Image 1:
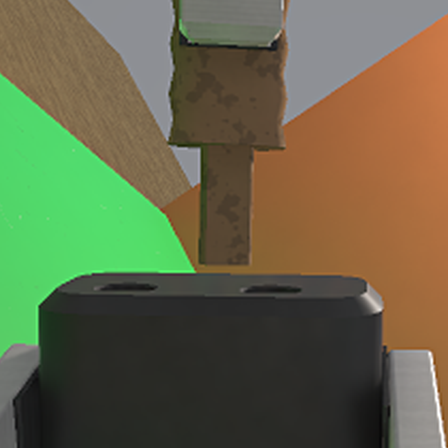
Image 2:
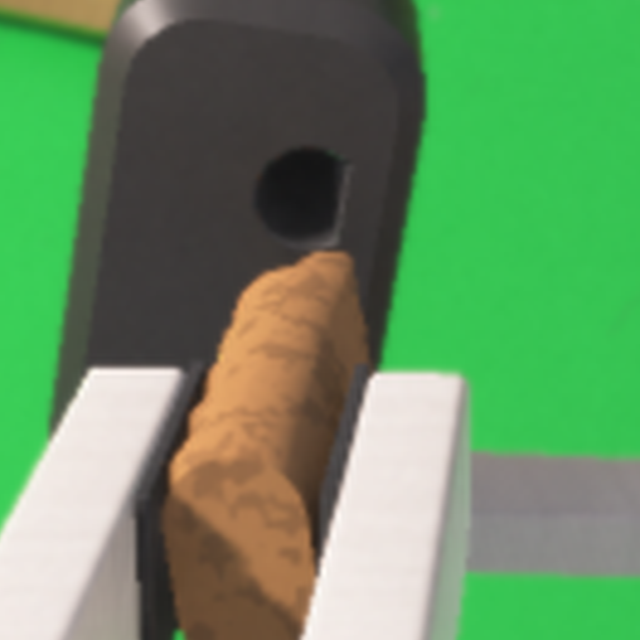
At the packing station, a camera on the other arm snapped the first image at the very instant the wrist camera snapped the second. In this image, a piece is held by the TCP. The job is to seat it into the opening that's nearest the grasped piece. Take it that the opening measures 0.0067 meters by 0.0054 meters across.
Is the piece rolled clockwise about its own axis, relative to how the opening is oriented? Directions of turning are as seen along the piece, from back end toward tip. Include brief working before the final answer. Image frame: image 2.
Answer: Across its tip, its midline runs from [296, 296] to [367, 289]
Matched to the opening, that would run from [296, 286] to [366, 299]
So it's rolled about 17° counterclockwise
So: no
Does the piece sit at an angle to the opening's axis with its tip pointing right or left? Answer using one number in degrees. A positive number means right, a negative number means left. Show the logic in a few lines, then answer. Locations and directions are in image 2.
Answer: Tip at [331, 292]
30 mm back along its center line: [265, 499]
If it were straight, that would be at [329, 512]
The difference has a component of 64.1 px left
At about 19.39 px/mm, that's 64.1 / 19.39 = 3.3 mm
Its back end leans asin(3.3 / 30) = 6° that way, so its tip points right
So: +6
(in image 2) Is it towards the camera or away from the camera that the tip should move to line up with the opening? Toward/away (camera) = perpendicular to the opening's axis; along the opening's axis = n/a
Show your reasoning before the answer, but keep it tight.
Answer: Image 2: tip at [331, 292], opening at [308, 198]
Image 1: tip at [224, 265], opening at [271, 290]
Let g be the gap along the axis, d the offset away from image 2's camera, and s the offset to the right in image 2
s ≈ 1.6 mm
In image 2 it looks 6.0 mm out along the axis: 0.34 g + 0.94 d - 0.01 s = 6.0
In image 1 it looks 2.8 mm out along the axis: 0.99 g - 0.01 d - 0.16 s = 2.8
Solving: g = 3.1 mm, d = 5.3 mm
So: towards
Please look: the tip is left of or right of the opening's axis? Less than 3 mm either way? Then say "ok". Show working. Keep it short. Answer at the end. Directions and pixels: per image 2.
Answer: Tip at [331, 292], opening at [308, 198]
Gap along the axis ≈ 3.1 mm
Pushed straight in, it lands at [331, 274]
Its miss has a component of 24.8 px right
Scale that way ≈ 15.53 px/mm
Offset = 24.8 / 15.53 = 1.6 mm
So: ok
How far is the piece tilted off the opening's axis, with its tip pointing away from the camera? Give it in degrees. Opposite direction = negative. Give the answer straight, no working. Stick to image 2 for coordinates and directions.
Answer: +1
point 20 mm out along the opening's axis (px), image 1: [272, 113]
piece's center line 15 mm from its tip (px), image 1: [227, 130]
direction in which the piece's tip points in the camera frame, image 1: [-0.02, 1.00, -0.01]
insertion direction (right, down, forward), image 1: [-0.02, 0.99, 0.10]
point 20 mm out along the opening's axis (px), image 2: [304, 320]
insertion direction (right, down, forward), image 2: [-0.10, -0.31, 0.95]
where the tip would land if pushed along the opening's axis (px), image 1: [224, 292]
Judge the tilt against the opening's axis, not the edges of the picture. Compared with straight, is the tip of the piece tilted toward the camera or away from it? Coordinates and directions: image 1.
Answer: The tip is tilted 6° toward the camera.
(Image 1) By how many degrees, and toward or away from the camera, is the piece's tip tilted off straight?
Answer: 6 degrees, toward the camera.
